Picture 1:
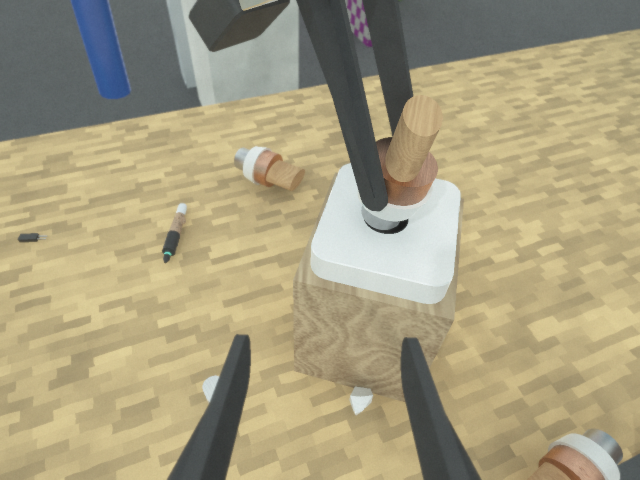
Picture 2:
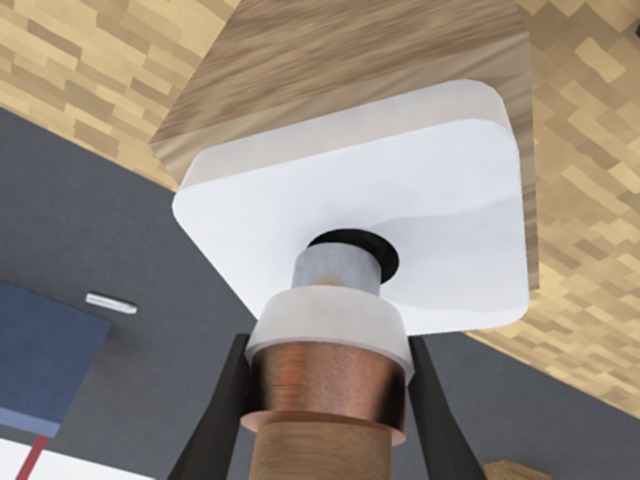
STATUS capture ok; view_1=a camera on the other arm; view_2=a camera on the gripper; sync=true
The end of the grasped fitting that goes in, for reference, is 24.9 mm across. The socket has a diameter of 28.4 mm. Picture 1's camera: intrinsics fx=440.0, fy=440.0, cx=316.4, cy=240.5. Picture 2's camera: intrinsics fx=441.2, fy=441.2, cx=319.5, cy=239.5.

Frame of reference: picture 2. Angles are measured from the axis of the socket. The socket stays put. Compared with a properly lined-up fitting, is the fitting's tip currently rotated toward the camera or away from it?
The tip is rotated 8° toward the camera.

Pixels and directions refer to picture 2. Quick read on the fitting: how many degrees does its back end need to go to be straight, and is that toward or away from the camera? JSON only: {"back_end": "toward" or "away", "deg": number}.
{"back_end": "toward", "deg": 8}

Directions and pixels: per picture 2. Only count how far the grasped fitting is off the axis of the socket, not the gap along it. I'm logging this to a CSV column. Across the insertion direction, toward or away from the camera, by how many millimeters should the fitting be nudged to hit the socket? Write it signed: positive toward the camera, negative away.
-2.1

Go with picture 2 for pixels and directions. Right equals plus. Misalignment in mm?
-3.9 mm

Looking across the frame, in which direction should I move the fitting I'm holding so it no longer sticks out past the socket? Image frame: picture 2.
To the right.
